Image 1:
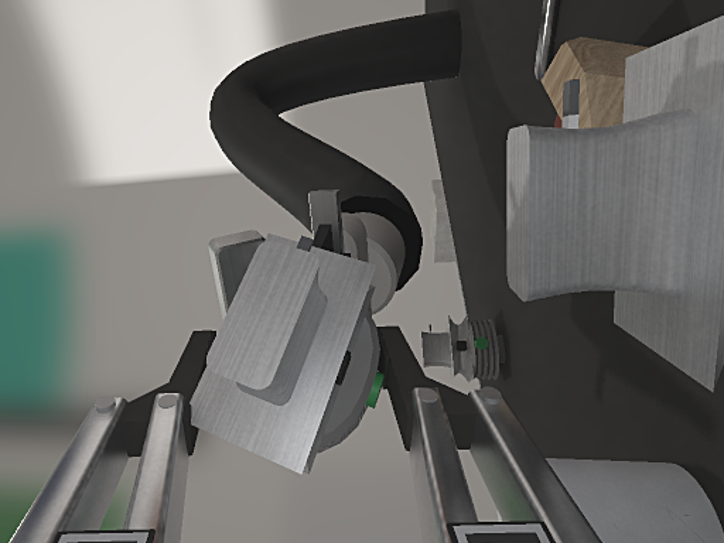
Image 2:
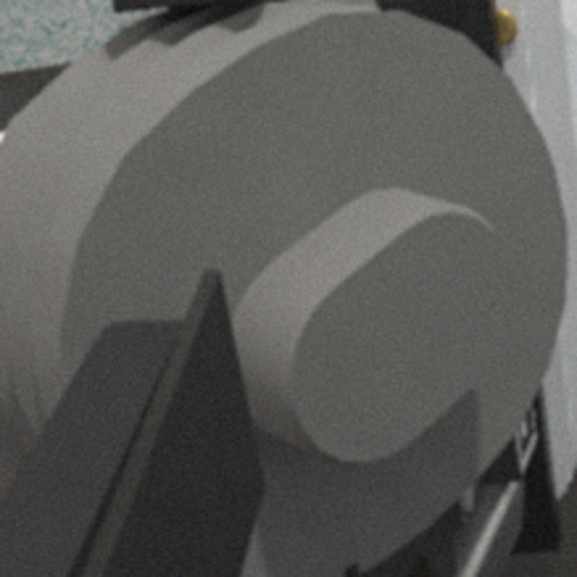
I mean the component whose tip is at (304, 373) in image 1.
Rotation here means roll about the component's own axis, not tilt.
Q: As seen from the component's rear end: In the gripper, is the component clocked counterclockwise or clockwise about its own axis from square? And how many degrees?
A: Clockwise, 23°
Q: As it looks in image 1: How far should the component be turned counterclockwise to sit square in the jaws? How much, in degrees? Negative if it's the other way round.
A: 23
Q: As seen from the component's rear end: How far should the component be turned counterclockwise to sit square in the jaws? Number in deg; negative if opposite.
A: 23
